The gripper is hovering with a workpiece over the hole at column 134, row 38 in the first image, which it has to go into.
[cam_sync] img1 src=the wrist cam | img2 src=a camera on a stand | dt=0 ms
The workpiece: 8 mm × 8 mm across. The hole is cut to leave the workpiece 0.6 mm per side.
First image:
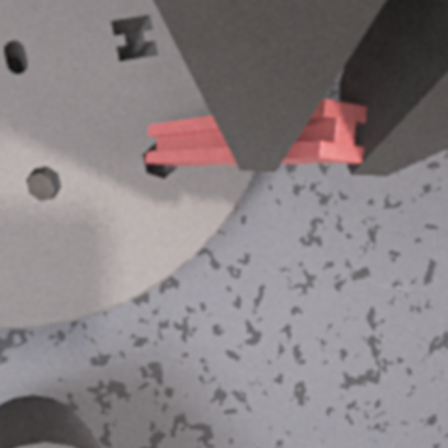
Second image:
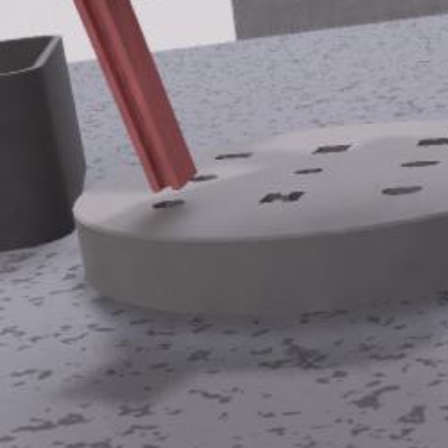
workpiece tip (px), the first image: (163, 145)
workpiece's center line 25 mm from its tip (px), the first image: (223, 141)
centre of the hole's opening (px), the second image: (282, 197)
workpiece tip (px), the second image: (175, 183)
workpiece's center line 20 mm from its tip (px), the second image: (142, 100)
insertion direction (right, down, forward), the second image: [0.11, 0.89, 0.44]
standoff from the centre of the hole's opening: 4.7 mm
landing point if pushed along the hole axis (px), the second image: (178, 203)
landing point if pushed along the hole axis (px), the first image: (158, 149)
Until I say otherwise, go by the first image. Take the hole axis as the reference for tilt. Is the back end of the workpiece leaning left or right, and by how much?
Right, 13°
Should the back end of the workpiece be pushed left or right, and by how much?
Left, 13°
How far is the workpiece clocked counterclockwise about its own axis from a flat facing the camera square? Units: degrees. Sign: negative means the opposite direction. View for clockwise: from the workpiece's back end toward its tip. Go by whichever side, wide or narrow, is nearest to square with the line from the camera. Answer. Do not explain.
-10
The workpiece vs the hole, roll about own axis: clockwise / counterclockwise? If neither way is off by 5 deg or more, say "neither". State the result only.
clockwise
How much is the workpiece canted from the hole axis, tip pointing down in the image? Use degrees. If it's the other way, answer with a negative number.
-7
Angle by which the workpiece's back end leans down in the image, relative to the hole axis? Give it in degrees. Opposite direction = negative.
7
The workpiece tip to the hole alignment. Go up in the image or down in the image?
up
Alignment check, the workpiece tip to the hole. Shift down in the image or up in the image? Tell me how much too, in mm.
24.4 mm up
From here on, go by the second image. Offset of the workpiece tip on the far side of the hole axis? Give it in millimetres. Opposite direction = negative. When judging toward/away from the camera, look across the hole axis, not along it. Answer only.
7.9
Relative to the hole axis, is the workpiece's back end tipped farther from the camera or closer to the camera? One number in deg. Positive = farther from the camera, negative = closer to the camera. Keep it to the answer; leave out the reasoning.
-8
